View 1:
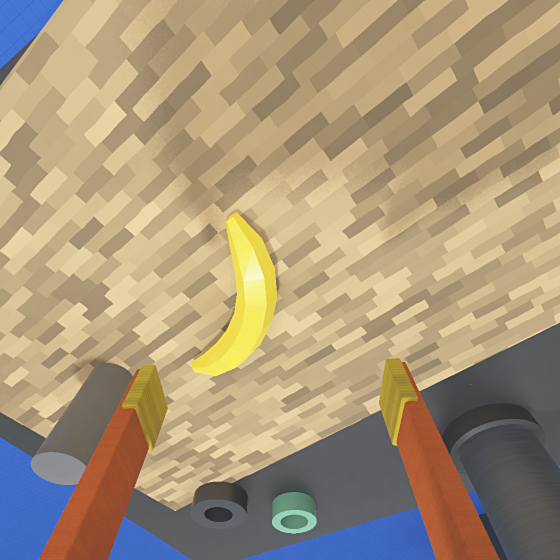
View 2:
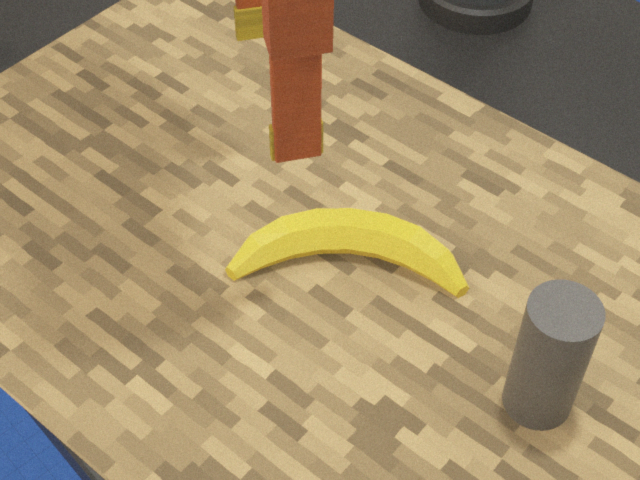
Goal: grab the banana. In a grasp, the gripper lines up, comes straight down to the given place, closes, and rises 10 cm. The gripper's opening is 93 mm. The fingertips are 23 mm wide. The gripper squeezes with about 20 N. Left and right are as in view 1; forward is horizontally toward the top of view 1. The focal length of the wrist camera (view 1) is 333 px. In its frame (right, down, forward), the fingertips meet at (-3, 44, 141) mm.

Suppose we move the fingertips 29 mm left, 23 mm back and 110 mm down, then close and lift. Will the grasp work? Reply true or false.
true

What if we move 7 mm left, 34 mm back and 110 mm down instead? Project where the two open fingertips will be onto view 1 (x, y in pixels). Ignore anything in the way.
(204, 309) and (326, 305)

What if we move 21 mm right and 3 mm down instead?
(213, 381) and (428, 375)
